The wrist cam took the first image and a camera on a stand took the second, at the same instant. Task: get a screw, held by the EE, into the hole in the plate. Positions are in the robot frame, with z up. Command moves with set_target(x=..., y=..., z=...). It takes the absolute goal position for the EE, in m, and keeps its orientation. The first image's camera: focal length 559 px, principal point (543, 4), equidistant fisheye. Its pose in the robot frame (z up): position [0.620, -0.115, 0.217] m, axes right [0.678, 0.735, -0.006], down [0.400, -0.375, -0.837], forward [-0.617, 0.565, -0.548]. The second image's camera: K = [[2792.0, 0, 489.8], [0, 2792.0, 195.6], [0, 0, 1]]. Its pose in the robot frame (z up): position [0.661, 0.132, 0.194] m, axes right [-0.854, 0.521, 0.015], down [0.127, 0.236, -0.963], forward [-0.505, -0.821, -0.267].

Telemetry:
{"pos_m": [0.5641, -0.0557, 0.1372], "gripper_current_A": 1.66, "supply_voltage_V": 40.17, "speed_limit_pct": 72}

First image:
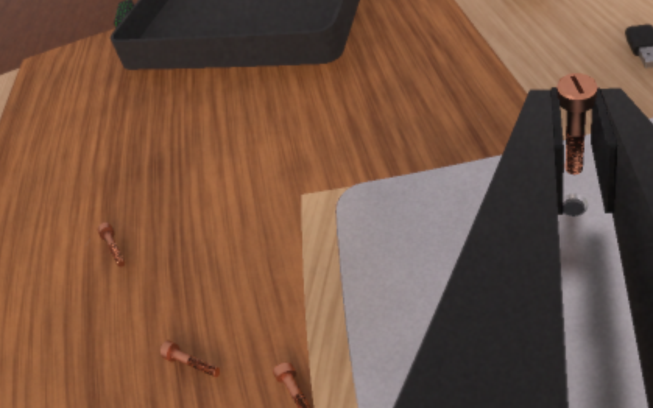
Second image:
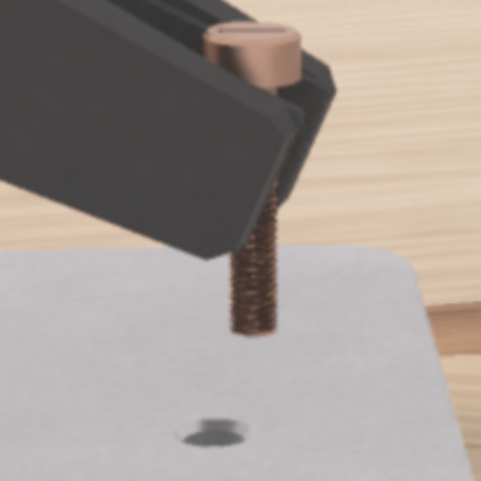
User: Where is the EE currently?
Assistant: [0.5641, -0.0557, 0.1372]
